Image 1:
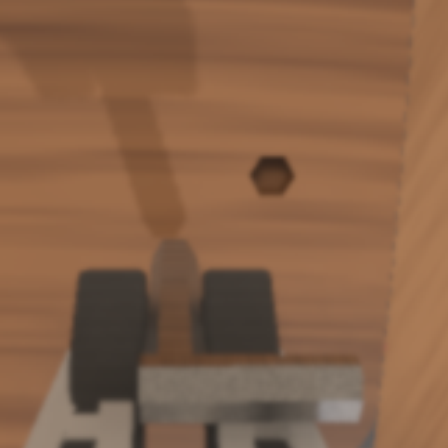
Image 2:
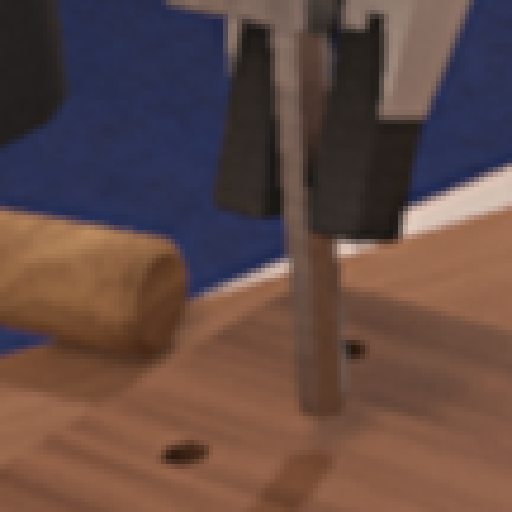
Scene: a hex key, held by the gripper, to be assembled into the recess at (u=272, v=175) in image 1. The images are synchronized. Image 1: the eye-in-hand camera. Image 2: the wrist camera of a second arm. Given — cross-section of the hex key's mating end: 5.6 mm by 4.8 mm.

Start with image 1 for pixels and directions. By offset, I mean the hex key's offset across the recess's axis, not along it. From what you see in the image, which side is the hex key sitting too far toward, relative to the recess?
The left
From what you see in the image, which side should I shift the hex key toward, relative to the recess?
The right
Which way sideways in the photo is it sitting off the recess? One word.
left
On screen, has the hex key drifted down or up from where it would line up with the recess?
Down
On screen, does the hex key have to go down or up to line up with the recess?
Up
